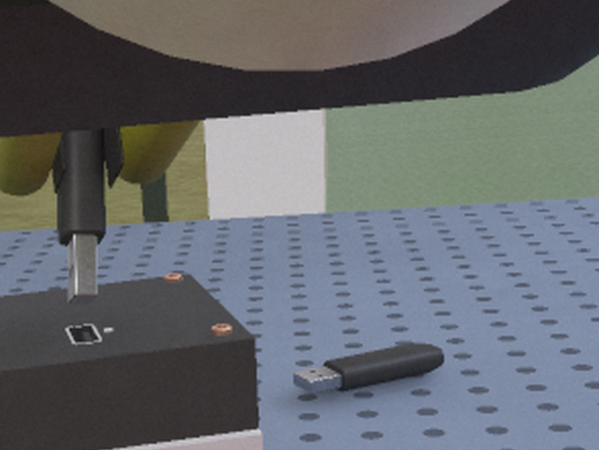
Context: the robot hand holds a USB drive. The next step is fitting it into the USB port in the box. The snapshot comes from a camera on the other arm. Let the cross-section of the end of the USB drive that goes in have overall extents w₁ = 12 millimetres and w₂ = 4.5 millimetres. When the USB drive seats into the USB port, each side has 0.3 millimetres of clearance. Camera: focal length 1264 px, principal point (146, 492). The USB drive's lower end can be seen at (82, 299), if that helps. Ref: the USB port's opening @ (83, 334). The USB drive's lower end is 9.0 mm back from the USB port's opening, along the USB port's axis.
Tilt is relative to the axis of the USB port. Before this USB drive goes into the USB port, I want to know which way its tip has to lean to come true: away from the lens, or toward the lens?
Away from the lens

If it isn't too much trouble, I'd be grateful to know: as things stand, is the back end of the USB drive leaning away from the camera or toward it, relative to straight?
Away

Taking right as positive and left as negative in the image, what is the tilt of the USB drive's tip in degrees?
-5°

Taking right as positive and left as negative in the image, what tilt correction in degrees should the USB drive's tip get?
5°

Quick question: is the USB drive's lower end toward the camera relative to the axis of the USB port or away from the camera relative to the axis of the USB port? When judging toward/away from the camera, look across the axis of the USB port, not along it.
toward

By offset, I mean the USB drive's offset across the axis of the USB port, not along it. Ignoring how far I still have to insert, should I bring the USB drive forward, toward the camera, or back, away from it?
I should bring it back.

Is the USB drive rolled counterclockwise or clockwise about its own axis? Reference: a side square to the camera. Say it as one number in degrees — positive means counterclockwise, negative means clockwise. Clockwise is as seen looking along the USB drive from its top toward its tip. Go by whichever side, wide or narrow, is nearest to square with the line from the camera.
+7

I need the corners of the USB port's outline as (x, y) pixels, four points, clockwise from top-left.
(67, 328), (90, 325), (100, 340), (75, 344)

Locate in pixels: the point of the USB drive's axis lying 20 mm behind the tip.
(80, 200)

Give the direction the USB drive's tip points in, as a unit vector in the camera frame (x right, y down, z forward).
[0.02, 1.00, 0.01]

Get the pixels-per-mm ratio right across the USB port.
4.8

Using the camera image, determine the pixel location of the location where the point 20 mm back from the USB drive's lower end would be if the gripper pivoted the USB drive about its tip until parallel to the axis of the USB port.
(72, 199)

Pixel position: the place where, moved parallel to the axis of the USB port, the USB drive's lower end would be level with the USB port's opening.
(86, 342)

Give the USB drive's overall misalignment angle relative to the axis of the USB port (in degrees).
23
